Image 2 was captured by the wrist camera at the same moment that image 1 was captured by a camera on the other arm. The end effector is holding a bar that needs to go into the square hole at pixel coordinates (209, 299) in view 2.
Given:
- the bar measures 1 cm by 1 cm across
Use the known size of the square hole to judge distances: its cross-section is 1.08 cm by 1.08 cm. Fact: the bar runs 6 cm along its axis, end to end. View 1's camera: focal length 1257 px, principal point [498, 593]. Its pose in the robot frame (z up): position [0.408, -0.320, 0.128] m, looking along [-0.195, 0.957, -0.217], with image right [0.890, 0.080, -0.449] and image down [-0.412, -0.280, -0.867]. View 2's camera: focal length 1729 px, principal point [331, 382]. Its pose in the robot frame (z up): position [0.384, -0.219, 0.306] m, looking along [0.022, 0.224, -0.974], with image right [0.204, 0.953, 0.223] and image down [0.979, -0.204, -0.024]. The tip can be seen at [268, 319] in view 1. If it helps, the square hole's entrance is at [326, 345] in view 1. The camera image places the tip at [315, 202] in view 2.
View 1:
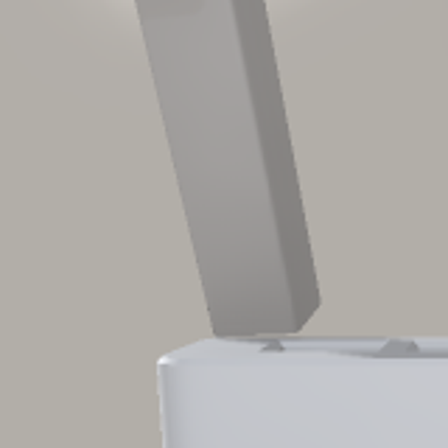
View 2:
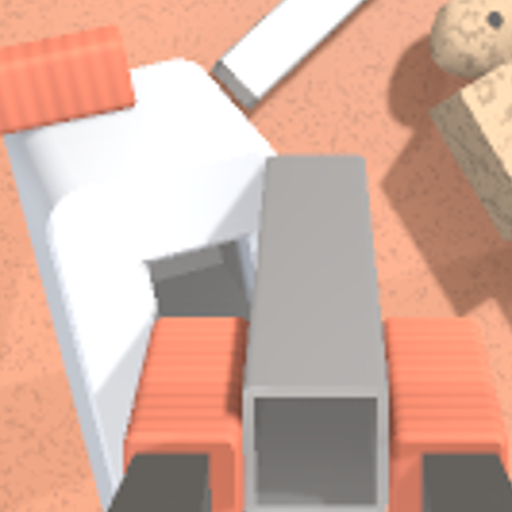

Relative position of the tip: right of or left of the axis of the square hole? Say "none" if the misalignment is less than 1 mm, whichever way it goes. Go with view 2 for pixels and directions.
Right

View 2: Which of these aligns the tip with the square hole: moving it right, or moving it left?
Left

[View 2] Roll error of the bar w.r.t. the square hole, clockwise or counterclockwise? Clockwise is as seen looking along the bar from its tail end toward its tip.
Clockwise

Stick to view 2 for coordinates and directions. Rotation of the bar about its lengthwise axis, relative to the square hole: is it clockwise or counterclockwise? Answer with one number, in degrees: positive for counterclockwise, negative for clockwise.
-10

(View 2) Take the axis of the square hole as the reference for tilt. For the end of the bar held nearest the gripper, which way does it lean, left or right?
left

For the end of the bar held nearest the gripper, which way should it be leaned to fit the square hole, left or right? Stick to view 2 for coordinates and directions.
right

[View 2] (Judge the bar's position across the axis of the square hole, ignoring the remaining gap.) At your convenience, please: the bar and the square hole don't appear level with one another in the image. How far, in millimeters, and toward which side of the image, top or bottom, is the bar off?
Toward the top, 10 mm

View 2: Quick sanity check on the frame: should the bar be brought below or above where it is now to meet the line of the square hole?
Below

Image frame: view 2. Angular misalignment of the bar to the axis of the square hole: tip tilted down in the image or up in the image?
Down

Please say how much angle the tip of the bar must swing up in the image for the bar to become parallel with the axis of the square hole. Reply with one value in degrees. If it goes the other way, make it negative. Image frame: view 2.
+3

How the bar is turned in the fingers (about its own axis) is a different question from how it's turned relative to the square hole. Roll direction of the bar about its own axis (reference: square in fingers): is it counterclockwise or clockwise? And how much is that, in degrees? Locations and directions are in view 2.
0°
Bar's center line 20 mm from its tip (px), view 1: [230, 136]
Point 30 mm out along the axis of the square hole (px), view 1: [314, 33]
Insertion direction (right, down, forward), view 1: [0.00, 0.96, 0.28]
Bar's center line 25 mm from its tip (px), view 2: [315, 283]
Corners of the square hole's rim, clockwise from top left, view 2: [148, 266], [249, 238], [268, 331], [169, 358]
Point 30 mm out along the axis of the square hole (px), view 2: [288, 426]
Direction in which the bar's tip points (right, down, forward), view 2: [-0.01, -0.38, 0.92]
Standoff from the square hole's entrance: 2 mm
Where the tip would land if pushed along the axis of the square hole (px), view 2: [310, 197]
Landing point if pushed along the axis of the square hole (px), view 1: [269, 335]

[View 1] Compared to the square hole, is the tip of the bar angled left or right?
Right.

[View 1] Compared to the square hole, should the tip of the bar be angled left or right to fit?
Left.

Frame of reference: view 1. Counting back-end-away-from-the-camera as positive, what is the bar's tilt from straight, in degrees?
-15 degrees

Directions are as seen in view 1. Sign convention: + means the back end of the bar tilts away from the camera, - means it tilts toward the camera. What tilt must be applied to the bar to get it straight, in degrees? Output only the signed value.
+15
